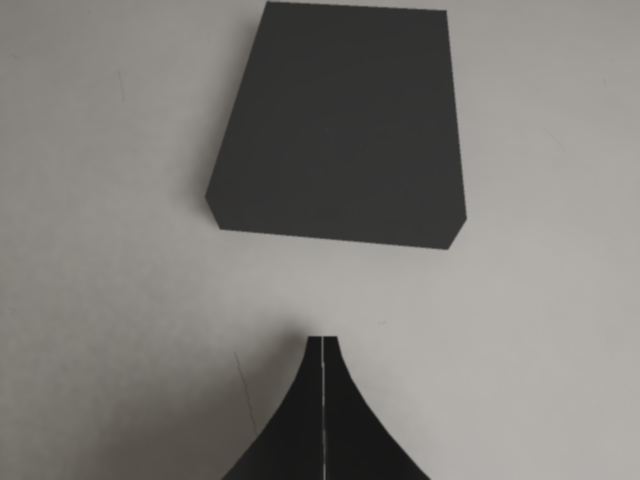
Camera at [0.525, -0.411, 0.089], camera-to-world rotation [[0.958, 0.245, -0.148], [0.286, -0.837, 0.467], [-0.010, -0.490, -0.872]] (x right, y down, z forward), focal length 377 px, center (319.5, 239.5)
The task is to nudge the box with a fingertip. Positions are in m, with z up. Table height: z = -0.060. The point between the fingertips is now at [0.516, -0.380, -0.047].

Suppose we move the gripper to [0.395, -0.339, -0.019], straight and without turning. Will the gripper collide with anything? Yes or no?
No
